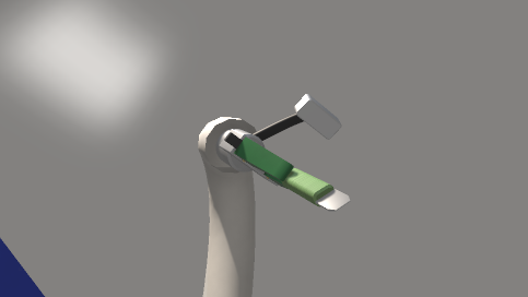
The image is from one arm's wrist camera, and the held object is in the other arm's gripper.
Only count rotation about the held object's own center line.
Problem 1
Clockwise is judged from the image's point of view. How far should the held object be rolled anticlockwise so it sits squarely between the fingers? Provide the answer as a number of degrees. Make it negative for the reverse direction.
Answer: +27
